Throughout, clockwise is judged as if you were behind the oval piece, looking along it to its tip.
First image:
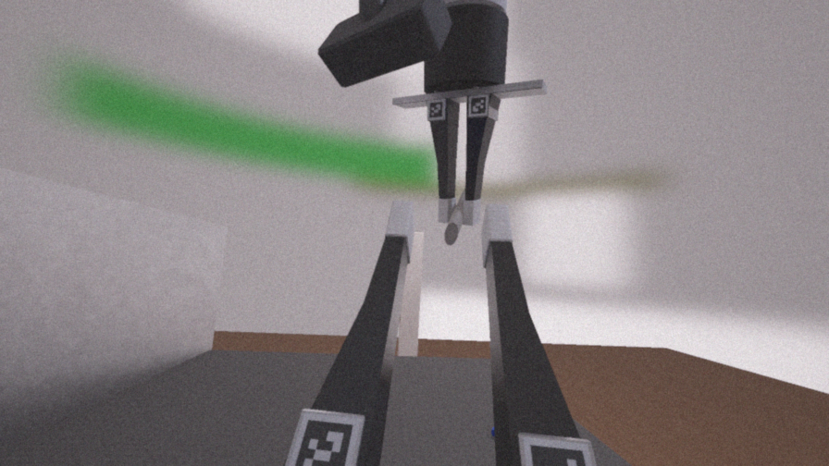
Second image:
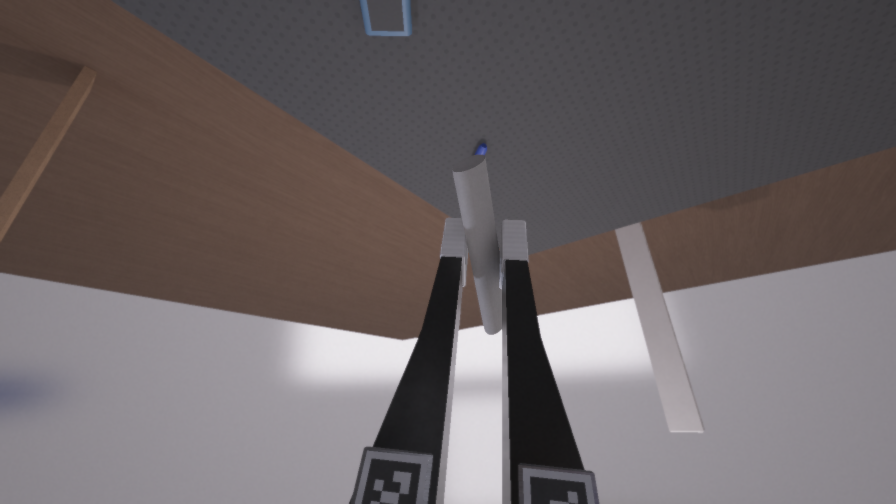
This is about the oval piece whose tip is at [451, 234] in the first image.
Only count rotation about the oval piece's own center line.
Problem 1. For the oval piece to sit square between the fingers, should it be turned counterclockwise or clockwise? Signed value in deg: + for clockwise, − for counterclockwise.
15

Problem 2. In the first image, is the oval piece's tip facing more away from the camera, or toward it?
toward
